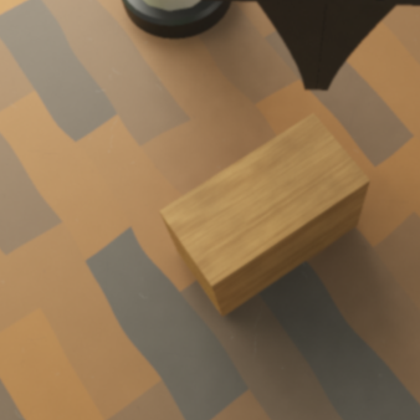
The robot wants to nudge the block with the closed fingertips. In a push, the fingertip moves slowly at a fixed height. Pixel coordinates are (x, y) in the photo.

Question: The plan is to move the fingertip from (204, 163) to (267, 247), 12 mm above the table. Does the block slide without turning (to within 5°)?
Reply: No
